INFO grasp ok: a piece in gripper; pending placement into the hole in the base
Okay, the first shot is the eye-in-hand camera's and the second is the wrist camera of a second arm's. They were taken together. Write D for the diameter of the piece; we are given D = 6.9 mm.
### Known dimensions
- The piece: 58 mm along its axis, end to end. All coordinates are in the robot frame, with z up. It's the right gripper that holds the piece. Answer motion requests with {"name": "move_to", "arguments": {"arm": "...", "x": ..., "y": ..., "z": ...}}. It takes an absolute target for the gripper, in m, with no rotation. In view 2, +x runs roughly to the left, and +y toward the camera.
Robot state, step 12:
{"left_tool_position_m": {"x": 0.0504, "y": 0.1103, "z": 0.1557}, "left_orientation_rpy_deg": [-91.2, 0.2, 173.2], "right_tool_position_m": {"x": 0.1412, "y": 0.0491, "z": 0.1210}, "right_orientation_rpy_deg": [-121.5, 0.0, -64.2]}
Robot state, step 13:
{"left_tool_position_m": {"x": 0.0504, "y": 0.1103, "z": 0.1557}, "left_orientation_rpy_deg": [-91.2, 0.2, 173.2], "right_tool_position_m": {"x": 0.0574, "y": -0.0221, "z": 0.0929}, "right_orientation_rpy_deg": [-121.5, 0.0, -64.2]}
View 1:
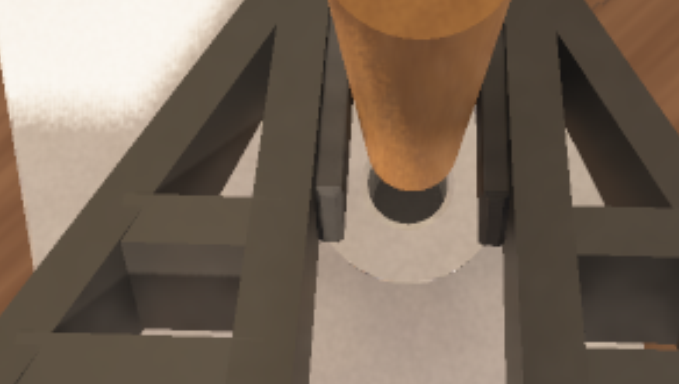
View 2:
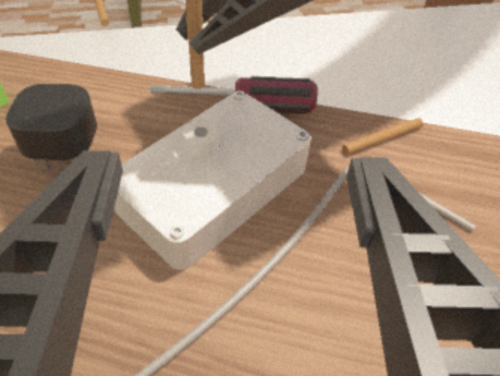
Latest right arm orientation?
[-121.5, 0.0, -64.2]
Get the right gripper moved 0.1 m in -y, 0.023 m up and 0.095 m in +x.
{"name": "move_to", "arguments": {"arm": "right", "x": 0.1524, "y": -0.1221, "z": 0.1159}}
